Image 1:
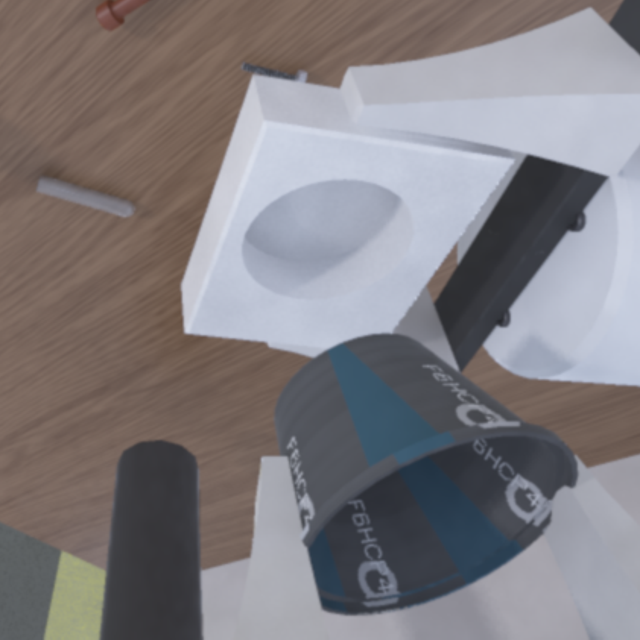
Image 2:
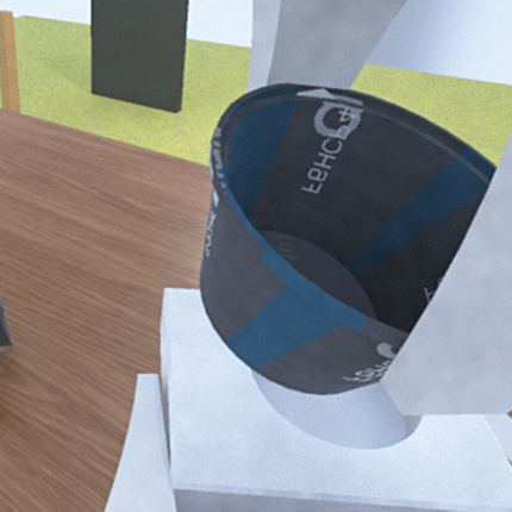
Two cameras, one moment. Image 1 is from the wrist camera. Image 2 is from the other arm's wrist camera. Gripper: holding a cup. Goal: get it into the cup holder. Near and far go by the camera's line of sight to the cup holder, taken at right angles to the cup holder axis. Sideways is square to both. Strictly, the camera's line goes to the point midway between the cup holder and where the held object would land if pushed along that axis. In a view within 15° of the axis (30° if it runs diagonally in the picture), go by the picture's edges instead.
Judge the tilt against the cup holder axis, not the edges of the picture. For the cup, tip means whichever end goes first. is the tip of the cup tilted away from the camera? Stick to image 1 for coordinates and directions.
yes
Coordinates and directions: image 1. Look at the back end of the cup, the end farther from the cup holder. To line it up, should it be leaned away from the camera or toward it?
Away
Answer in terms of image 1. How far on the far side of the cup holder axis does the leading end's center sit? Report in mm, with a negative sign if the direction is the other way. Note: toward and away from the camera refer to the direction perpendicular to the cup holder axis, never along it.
17.9
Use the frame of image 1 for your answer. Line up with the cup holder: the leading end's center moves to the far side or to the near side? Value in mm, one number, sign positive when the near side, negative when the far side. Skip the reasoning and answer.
17.9
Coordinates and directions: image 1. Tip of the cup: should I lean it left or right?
Right.
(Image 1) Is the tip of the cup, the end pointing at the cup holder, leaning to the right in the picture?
No
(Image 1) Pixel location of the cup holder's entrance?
(326, 244)
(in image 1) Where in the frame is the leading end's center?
(353, 396)
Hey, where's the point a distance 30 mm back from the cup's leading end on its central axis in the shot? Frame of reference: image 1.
(431, 522)
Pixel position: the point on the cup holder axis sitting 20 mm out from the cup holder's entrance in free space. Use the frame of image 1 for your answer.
(346, 314)
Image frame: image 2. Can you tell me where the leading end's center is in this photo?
(289, 302)
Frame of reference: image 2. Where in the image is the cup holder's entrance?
(333, 369)
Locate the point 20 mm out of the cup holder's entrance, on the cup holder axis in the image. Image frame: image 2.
(357, 309)
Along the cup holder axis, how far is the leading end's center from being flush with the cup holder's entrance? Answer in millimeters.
27.8 mm
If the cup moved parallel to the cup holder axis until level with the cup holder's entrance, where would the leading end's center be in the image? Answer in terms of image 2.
(263, 390)
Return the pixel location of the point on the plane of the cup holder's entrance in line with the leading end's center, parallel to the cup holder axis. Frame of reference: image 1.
(327, 296)
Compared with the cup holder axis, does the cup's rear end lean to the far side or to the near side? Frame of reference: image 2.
near side
